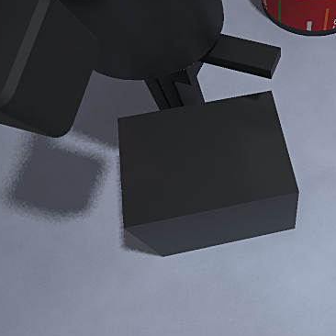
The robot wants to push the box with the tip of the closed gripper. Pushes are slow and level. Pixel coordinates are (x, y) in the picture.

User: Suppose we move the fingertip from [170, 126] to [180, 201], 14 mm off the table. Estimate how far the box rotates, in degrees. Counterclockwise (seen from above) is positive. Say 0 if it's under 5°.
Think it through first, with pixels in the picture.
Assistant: In the picture, it goes mostly down.
The center of mass is at [214, 178]. Projected to the push's height, it's at [217, 187].
The push's line passes left of the center of mass.
Pushing down, left of the center of mass, turns it counterclockwise.
Answer: 43
